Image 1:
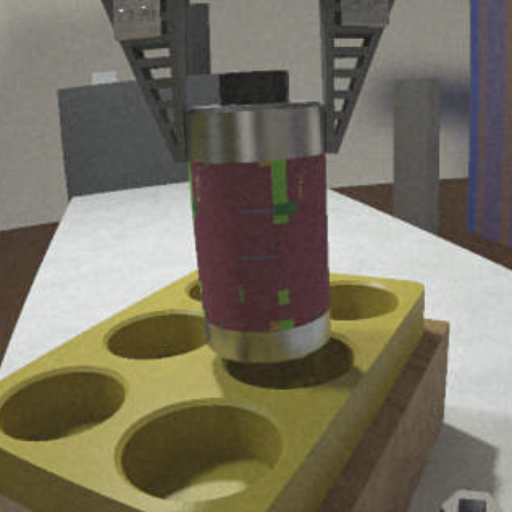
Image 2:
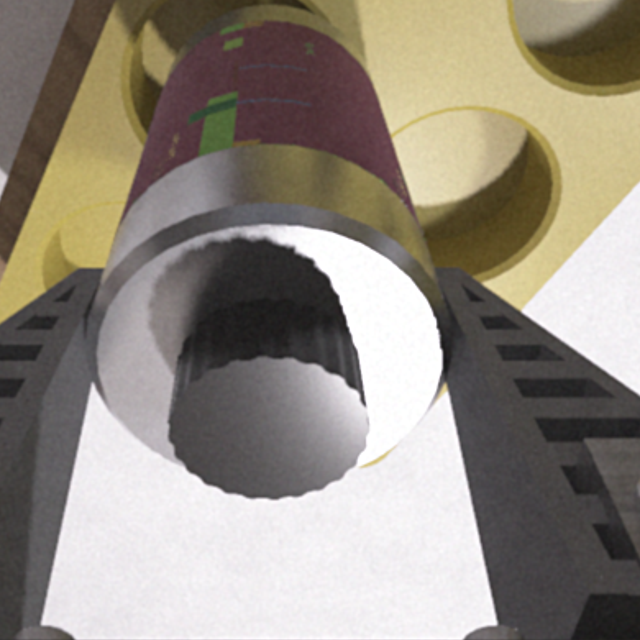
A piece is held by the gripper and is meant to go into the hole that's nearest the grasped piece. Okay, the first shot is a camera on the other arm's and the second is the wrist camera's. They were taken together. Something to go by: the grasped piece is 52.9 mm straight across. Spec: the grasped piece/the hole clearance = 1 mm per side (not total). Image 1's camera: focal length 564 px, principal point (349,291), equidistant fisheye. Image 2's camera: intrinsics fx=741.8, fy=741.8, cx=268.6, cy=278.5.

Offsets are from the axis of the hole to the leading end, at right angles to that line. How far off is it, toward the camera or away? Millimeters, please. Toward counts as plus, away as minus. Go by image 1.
-2.3 mm
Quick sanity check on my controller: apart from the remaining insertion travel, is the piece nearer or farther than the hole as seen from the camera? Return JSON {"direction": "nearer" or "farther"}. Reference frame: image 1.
{"direction": "farther"}
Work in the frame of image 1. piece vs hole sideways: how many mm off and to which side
8.6 mm, left
